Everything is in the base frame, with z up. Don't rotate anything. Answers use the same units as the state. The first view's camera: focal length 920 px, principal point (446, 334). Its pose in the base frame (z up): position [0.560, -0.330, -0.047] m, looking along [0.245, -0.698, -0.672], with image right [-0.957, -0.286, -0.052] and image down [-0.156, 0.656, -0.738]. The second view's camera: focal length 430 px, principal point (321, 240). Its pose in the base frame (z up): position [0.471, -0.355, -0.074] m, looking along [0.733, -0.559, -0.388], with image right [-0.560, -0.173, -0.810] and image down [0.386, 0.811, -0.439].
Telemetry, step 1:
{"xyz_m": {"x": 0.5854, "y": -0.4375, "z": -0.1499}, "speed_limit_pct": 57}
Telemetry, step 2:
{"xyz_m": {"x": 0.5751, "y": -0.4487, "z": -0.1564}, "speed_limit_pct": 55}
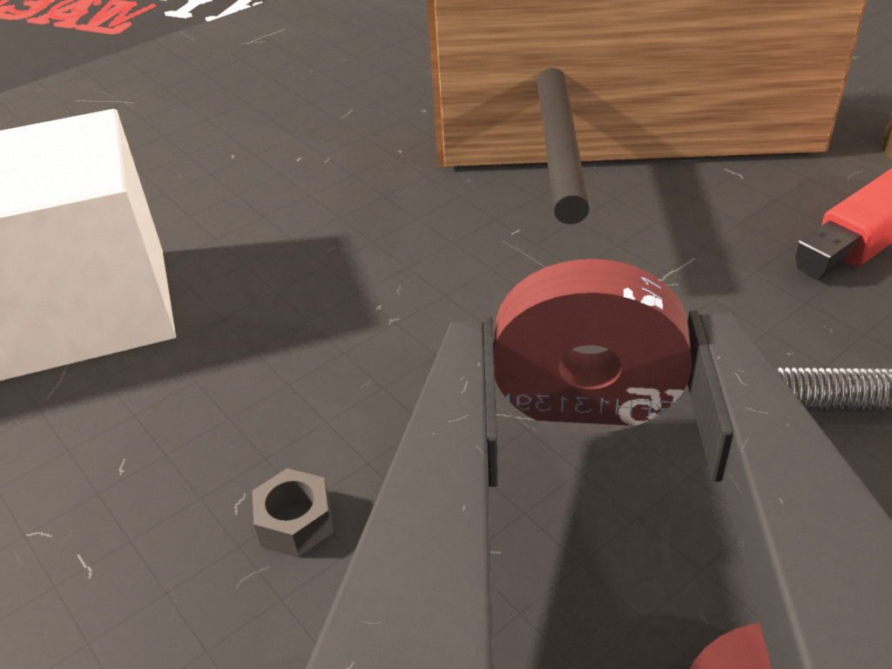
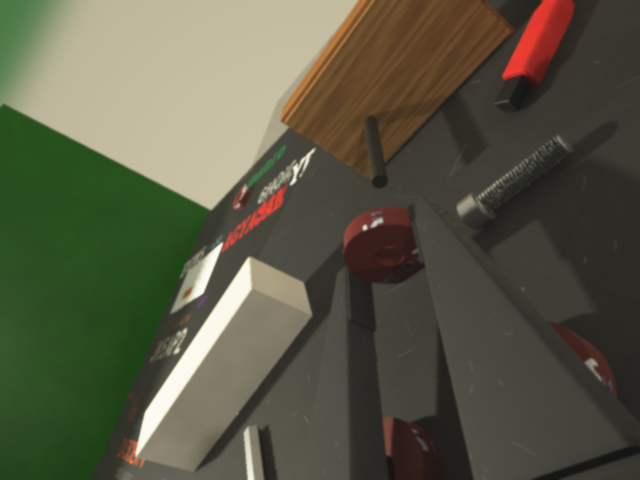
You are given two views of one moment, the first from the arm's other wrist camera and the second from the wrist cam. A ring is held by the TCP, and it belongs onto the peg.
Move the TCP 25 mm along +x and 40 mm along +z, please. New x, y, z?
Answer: {"x": 0.6001, "y": -0.4487, "z": -0.1164}
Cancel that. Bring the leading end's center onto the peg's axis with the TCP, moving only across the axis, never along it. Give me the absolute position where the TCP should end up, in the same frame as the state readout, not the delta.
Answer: {"x": 0.5750, "y": -0.4487, "z": -0.1564}
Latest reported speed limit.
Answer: 55%
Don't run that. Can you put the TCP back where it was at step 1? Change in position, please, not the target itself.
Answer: {"x": 0.0103, "y": 0.0112, "z": 0.0065}
